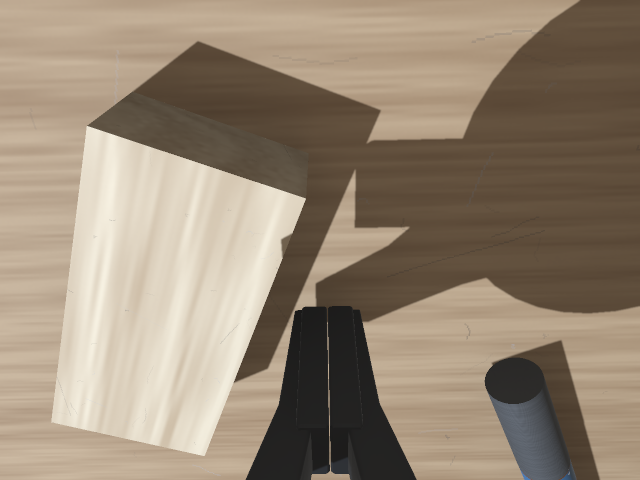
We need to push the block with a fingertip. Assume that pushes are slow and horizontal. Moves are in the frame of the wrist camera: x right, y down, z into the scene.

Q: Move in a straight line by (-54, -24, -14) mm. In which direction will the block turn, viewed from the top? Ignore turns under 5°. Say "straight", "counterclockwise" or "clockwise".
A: counterclockwise

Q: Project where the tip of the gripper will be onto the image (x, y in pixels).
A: (101, 238)

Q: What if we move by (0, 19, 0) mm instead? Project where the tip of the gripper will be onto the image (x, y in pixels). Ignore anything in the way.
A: (327, 401)

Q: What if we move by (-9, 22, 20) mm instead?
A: (297, 387)

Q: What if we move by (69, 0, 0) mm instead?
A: (585, 328)
